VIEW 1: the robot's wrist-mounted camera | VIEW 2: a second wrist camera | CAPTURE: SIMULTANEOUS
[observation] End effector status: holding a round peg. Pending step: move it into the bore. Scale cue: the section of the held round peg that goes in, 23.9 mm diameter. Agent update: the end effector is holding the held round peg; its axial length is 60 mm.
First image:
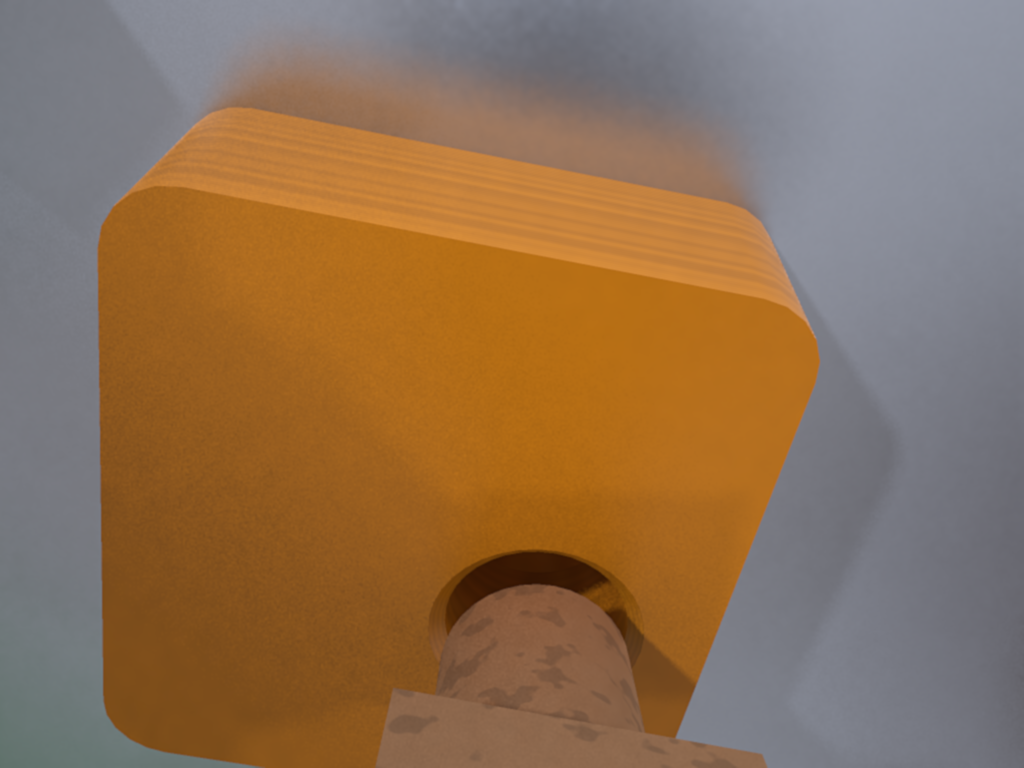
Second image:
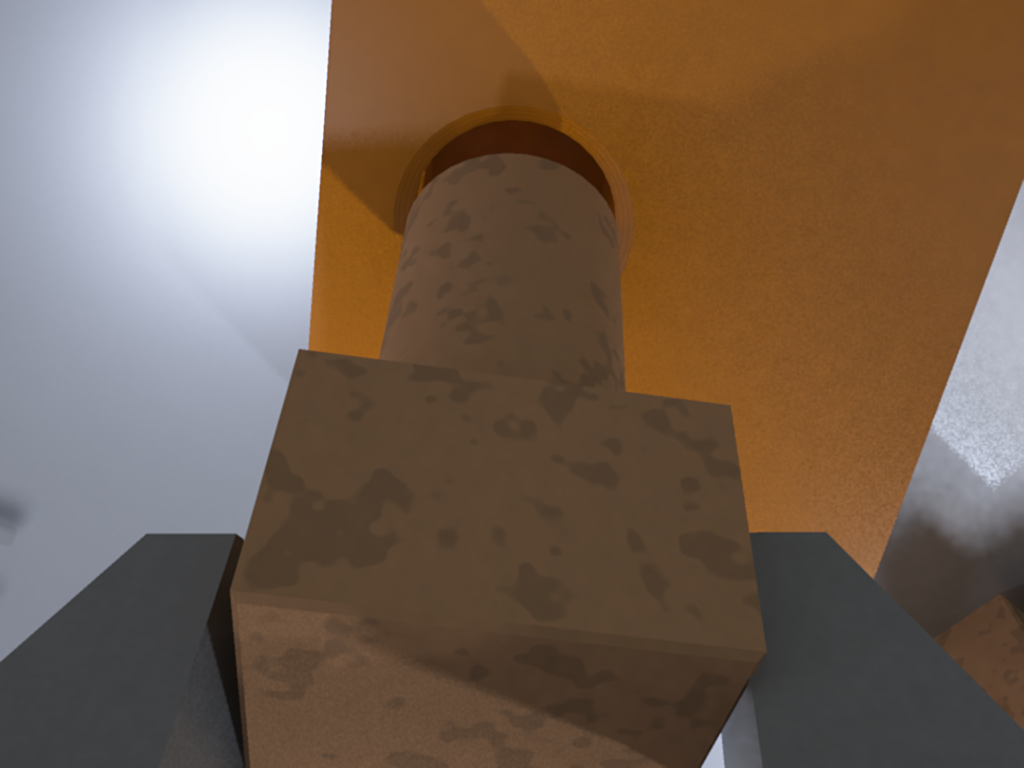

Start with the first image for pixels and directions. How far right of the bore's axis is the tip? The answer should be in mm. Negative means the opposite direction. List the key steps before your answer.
Tip at [534, 673], bore at [535, 633]
Gap along the axis ≈ 6.9 mm
Pushed straight in, it lands at [535, 634]
Its miss has a component of 0.1 px left
Scale that way ≈ 7.66 px/mm
Offset = 0.1 / 7.66 = 0.0 mm
Final answer: 0.0
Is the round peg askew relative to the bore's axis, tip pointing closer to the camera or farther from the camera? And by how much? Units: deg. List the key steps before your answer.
If it were straight, the round peg would be seen about 46° from end-on
It's seen about 28° from end-on
Its tail end leans 46 - 28 = 18° closer to the camera, so its tip points farther from the camera
Final answer: Farther, 18 degrees
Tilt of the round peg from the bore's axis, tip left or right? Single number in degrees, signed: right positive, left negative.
-2
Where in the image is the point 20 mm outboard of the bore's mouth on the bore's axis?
[532, 757]
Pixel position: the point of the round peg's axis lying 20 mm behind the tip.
[537, 765]
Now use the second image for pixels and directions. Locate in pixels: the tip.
[511, 247]
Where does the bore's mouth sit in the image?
[513, 228]
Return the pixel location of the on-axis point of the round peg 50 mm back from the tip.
[482, 633]
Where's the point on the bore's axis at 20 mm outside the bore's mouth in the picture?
[507, 290]
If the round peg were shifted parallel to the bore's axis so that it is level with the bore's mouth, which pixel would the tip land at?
[513, 227]
